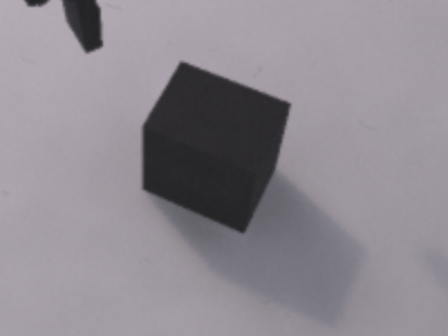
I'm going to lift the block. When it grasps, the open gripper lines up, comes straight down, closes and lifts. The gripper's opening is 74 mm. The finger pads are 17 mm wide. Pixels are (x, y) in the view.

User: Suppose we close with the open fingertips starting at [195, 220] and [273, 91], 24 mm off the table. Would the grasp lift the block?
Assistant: Yes.
